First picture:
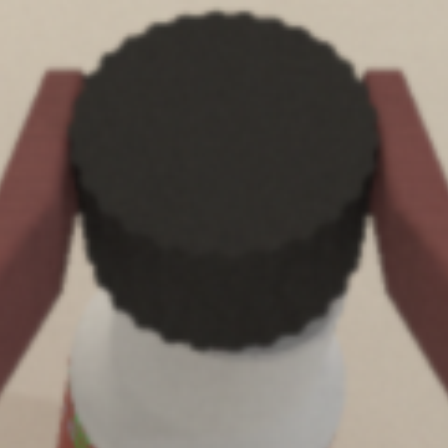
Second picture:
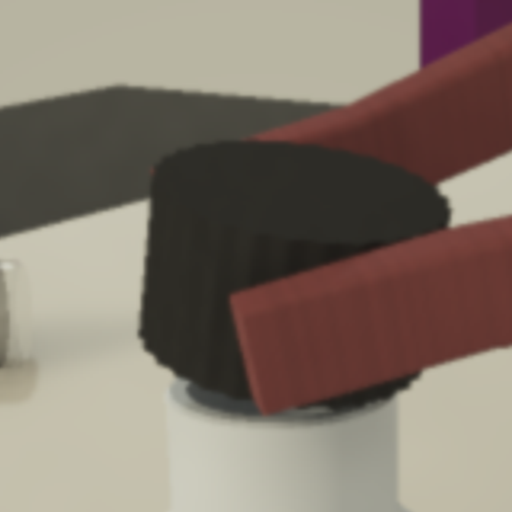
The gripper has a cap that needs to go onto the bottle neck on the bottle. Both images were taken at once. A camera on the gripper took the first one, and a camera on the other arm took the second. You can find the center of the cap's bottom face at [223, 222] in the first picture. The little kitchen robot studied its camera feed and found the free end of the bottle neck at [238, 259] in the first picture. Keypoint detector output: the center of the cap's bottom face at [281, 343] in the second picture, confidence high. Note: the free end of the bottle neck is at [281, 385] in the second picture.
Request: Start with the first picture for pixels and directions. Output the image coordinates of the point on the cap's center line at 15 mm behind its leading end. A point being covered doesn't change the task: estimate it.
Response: [223, 155]
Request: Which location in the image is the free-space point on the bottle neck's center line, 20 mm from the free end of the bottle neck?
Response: [264, 162]
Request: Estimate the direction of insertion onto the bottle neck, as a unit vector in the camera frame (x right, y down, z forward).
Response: [-0.17, 0.79, 0.59]
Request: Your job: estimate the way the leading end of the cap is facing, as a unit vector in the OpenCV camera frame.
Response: [0.00, 0.73, 0.69]
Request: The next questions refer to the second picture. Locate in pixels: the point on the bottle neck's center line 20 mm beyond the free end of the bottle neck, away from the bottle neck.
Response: [276, 241]
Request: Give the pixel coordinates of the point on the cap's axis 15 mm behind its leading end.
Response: [295, 238]
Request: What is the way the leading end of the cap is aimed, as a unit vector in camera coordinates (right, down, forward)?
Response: [-0.11, 0.87, 0.47]
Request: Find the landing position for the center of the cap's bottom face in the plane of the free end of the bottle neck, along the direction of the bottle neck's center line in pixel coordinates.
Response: [283, 392]
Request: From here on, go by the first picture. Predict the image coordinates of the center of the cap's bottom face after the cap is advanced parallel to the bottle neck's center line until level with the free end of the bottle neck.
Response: [215, 253]
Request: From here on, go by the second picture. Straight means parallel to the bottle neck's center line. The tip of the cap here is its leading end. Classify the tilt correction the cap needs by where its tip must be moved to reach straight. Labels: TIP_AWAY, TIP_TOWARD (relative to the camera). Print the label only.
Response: TIP_TOWARD
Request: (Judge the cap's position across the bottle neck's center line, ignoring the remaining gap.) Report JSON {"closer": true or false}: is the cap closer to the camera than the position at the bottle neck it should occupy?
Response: {"closer": true}
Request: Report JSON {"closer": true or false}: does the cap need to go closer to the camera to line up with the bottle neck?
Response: {"closer": false}
